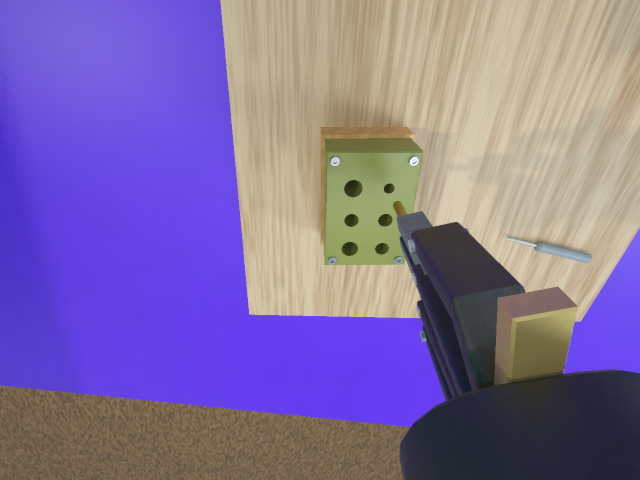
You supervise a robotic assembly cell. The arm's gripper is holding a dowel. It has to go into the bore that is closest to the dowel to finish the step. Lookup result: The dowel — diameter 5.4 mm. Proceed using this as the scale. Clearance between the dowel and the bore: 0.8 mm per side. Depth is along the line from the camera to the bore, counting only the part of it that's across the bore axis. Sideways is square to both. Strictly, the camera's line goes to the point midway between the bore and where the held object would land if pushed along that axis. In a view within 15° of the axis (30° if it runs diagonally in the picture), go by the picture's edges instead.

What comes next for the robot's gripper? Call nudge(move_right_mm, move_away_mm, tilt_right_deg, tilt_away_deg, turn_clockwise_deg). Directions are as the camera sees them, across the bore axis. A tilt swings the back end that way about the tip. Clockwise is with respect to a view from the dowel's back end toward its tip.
nudge(-0.1, 0.0, 0, 0, 0)
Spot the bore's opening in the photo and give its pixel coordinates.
[389, 188]
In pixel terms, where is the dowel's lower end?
[397, 205]
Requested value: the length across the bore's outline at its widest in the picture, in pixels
11 px
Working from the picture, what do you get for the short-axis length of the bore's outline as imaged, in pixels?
10 px
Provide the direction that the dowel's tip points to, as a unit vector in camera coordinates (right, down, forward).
[-0.02, -0.52, 0.85]
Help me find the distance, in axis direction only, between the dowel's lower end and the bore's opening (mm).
24 mm
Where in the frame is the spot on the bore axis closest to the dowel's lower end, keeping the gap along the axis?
[397, 205]
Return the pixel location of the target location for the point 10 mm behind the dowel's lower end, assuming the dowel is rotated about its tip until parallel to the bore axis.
[401, 212]
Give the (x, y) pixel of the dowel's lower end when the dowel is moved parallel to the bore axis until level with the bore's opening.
[389, 188]
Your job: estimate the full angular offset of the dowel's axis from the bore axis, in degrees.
0°
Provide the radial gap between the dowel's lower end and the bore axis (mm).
0 mm
